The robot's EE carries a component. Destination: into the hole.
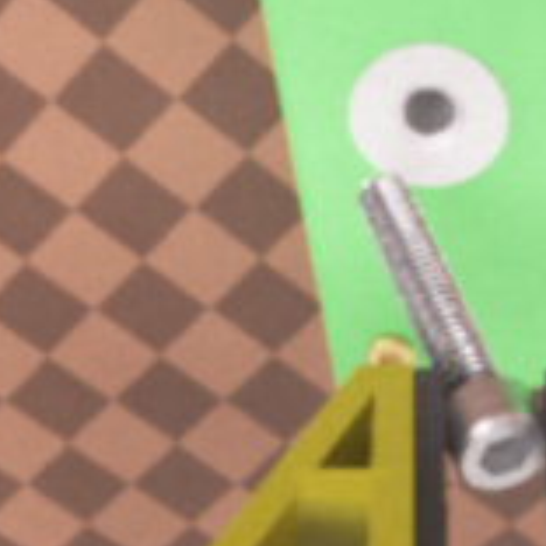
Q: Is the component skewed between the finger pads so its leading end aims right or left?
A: left
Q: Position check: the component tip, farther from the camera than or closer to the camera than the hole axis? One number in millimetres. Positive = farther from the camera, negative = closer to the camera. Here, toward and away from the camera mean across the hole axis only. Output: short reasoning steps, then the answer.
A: Leading end at (382, 194), hole at (428, 117)
Gap along the axis ≈ 11.2 mm
Pushed straight in, it lands at (392, 119)
Its miss has a component of 6.4 px farther from the camera
Scale that way ≈ 11.14 px/mm
Offset = 6.4 / 11.14 = 0.6 mm
Answer: 0.6
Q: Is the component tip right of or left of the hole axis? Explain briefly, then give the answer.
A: Leading end at (382, 194), hole at (428, 117)
Gap along the axis ≈ 11.2 mm
Pushed straight in, it lands at (392, 119)
Its miss has a component of 34.9 px left
Scale that way ≈ 12.68 px/mm
Offset = 34.9 / 12.68 = 2.8 mm
Answer: left
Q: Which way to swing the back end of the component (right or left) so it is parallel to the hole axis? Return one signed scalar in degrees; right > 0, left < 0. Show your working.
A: Leading end at (382, 194)
20 mm back along its center line: (465, 370)
If it were straight, that would be at (358, 360)
The difference has a component of 107.5 px right
At about 15.76 px/mm, that's 107.5 / 15.76 = 6.8 mm
Its back end leans asin(6.8 / 20) = 20° that way, so its leading end points left
Answer: -20
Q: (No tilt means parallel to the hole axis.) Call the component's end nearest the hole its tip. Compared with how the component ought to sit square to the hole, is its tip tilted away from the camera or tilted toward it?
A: Toward it
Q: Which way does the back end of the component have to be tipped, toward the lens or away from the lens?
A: Toward the lens
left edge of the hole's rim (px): (401, 114)
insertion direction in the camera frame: [0.06, -0.58, 0.82]
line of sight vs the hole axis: 29°
